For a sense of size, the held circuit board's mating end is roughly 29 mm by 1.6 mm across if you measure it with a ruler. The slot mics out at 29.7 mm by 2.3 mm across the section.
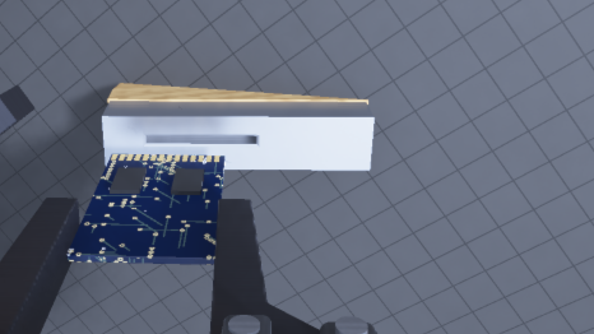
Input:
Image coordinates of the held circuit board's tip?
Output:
[168, 157]
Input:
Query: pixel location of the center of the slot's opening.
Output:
[201, 140]
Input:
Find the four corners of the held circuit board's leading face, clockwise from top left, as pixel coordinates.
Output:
[111, 153], [225, 155], [225, 160], [112, 158]
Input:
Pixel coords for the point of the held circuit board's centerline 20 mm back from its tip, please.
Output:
[158, 194]
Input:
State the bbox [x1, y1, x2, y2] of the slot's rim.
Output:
[145, 136, 256, 144]
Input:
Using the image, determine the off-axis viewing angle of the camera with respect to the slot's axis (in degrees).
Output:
23
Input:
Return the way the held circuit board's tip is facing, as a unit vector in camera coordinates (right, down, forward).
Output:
[0.05, -0.41, 0.91]
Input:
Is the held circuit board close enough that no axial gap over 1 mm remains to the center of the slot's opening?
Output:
No
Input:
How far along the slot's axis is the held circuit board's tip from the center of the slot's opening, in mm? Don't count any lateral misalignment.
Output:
9 mm
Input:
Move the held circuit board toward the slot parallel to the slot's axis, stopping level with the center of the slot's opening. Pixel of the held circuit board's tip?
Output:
[171, 143]
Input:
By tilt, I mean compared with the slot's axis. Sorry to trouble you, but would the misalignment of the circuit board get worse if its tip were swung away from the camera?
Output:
No
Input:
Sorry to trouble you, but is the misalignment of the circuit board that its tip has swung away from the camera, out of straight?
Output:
No
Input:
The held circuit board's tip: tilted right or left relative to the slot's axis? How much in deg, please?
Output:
1 degree right
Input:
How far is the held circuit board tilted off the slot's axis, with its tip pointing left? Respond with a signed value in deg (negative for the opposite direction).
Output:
-1
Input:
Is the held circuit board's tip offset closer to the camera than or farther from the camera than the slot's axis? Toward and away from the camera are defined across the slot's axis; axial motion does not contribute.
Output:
Farther
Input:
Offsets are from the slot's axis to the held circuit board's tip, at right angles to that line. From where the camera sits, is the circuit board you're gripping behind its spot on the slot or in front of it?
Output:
Behind
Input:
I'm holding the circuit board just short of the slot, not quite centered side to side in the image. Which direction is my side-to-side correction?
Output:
Rightward.
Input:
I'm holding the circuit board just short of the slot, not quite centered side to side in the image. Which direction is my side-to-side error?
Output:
Leftward.
